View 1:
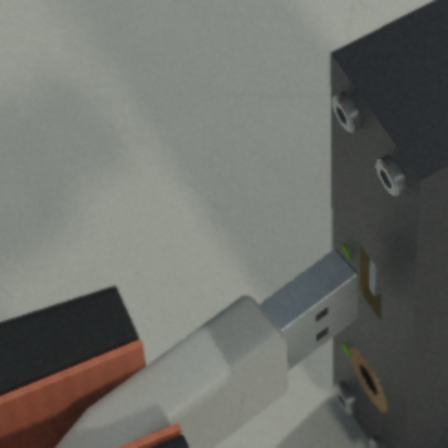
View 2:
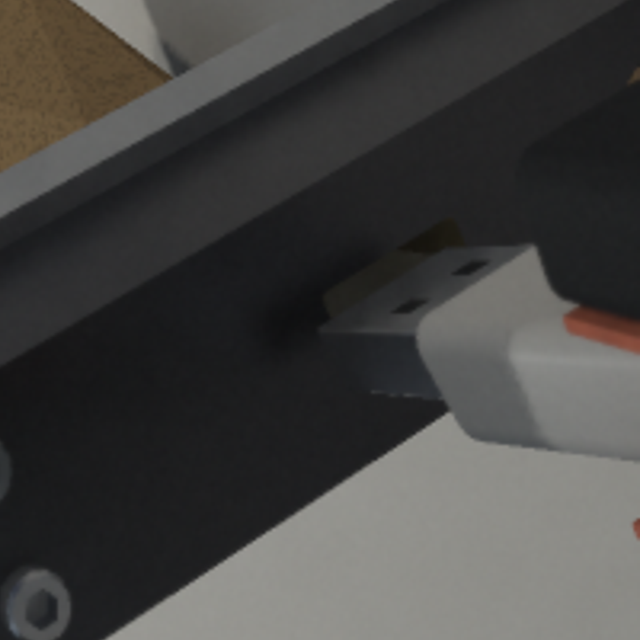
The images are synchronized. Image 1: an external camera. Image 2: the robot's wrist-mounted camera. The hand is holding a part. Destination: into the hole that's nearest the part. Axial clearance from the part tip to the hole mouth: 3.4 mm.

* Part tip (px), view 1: (347, 283)
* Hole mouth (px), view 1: (370, 283)
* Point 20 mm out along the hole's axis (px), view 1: (226, 362)
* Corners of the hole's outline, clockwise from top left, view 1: (360, 244), (382, 275), (380, 322), (359, 291)
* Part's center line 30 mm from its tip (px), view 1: (145, 434)
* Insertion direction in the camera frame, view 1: [0.85, -0.43, 0.32]
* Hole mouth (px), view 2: (401, 286)
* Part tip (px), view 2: (397, 318)
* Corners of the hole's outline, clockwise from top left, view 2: (320, 295), (452, 214), (480, 278), (349, 360)
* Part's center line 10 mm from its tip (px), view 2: (511, 320)
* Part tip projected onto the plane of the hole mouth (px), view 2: (360, 310)
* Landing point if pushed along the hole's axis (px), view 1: (371, 270)

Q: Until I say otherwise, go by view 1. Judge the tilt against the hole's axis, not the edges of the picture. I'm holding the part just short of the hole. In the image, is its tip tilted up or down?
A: Up

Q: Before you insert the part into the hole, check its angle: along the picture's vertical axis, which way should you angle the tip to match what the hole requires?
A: Down

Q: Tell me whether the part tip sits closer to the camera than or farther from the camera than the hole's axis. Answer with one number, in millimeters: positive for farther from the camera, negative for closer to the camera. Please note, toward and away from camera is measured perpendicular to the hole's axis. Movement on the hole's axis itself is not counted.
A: -4

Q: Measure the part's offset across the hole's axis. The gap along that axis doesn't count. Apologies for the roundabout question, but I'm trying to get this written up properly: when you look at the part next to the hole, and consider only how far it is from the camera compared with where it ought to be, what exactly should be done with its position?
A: Move it farther from the camera

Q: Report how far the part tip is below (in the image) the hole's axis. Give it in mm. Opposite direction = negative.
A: -1

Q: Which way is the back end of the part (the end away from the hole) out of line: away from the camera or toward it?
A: Toward it

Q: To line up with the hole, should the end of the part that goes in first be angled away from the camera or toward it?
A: toward

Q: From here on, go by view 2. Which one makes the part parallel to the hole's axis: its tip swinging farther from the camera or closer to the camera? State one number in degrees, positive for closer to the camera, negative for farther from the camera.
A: 5

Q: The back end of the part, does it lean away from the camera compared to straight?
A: No
